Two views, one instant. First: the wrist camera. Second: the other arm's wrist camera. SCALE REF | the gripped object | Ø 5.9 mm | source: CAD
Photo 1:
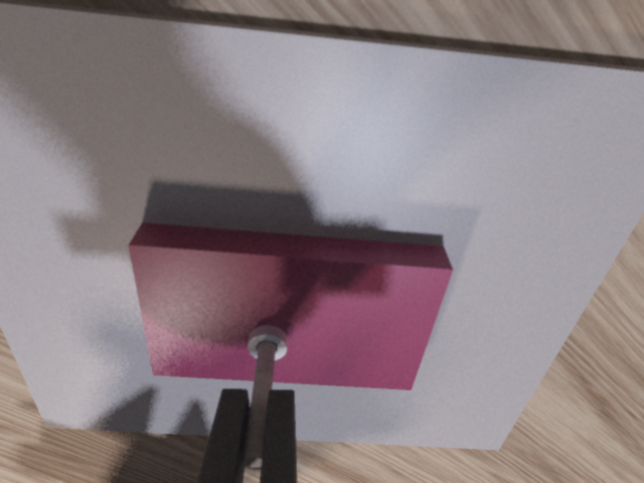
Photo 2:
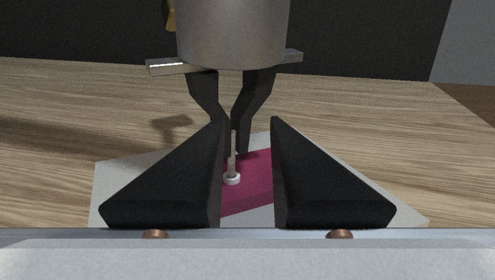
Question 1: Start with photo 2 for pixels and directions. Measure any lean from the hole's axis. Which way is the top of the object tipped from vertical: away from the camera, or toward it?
toward
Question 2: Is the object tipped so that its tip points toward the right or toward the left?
Its tip points toward the left.
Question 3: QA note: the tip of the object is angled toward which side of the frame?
Left
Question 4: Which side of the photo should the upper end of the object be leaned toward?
The left.
